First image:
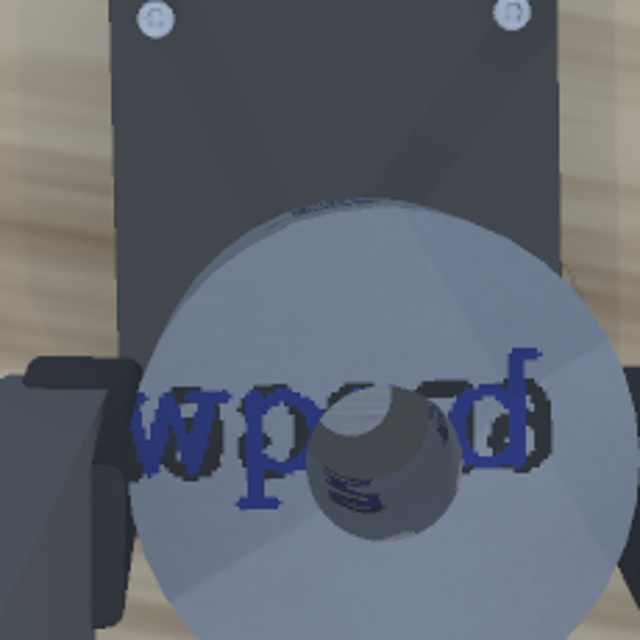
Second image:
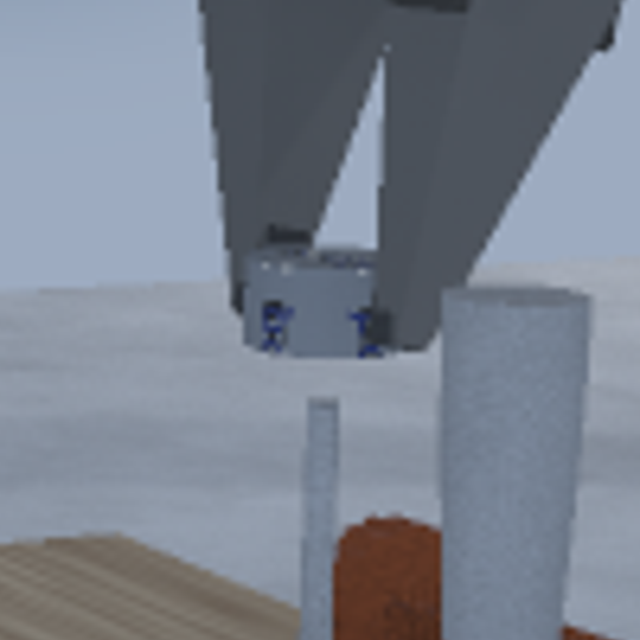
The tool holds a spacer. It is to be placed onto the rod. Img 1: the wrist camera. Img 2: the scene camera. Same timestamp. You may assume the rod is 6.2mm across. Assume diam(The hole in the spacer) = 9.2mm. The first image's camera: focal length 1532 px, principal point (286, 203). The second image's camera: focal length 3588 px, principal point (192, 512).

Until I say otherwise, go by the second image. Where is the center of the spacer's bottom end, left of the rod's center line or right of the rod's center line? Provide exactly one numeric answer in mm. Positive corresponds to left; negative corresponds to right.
0.4

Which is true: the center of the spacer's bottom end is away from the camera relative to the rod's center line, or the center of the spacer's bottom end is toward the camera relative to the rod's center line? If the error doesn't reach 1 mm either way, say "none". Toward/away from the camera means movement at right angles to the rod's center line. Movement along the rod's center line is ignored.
none
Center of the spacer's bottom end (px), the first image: (364, 414)
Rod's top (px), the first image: (350, 395)
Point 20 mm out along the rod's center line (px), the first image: (373, 447)
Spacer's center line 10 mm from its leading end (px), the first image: (375, 442)
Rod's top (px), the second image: (323, 402)
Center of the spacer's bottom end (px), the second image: (323, 345)
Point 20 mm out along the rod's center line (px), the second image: (327, 296)
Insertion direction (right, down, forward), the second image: [-0.03, 0.98, 0.21]
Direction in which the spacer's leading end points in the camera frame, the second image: [-0.03, 0.98, 0.21]
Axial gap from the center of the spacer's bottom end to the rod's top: 10.7 mm
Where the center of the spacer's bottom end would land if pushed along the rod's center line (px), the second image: (321, 402)
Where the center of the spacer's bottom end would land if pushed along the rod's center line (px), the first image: (353, 389)
